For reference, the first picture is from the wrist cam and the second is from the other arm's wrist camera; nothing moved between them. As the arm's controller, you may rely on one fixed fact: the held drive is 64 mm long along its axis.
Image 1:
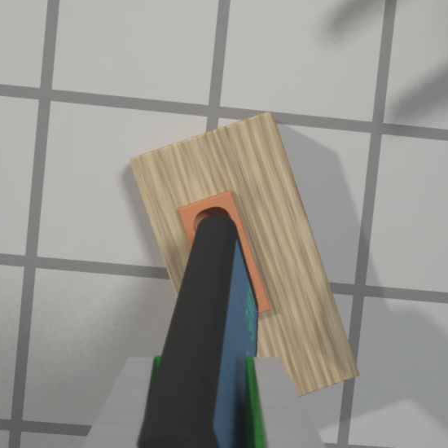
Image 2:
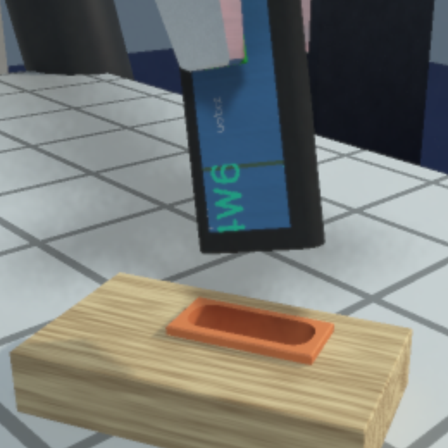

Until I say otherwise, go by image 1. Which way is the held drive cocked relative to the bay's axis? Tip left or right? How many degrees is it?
right, 9°
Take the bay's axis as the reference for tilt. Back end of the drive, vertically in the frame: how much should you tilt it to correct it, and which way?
17°, up
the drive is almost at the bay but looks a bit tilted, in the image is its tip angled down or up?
its tip is angled up.
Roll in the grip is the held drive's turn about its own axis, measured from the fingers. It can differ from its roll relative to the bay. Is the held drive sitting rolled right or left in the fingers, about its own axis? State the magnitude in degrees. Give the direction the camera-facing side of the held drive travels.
left, 15°
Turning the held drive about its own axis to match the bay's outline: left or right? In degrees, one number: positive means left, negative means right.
4
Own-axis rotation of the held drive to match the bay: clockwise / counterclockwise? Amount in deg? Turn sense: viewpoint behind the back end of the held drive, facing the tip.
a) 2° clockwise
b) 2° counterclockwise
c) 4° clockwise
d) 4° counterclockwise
d
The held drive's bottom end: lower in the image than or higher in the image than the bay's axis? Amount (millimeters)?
higher, 2 mm
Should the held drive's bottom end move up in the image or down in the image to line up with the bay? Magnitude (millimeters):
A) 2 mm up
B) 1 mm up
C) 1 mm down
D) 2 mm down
D
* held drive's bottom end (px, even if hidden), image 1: (228, 268)
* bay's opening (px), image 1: (225, 259)
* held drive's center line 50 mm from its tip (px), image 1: (205, 432)
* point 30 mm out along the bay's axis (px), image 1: (236, 290)
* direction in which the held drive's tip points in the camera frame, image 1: [0.11, -0.32, 0.94]
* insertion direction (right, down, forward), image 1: [-0.04, -0.04, 1.00]
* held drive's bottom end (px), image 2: (262, 249)
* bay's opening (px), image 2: (251, 324)
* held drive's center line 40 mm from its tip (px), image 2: (242, 68)
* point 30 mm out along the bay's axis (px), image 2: (251, 204)
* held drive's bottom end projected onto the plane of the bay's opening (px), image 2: (261, 326)
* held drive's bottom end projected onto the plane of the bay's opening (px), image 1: (222, 251)
